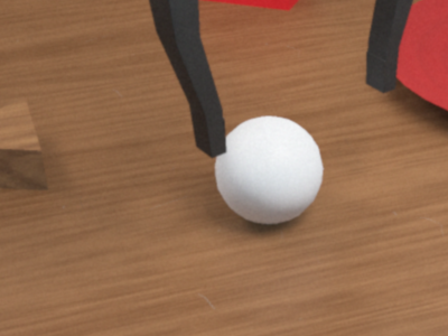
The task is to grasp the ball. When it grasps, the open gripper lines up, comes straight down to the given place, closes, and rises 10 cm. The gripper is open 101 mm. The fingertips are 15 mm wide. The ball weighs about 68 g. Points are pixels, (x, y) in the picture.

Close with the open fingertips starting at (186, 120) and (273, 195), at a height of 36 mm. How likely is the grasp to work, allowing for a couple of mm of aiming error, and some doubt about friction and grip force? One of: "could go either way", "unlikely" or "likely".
could go either way
